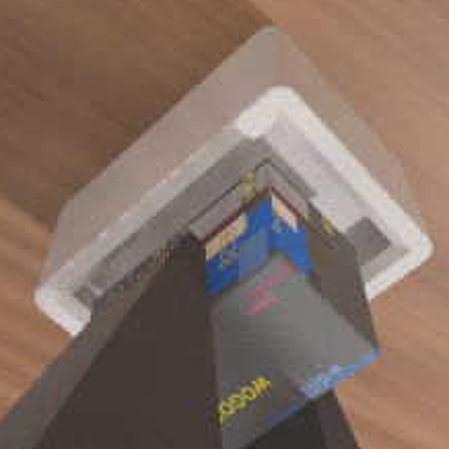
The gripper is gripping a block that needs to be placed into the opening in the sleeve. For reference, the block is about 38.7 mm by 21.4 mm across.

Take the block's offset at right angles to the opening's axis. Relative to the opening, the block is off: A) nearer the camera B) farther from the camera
A
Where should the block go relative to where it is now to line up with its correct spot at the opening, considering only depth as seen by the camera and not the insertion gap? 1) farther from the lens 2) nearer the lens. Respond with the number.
1
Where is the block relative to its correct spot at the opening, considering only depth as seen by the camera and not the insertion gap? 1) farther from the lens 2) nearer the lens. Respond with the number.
2
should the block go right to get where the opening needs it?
yes
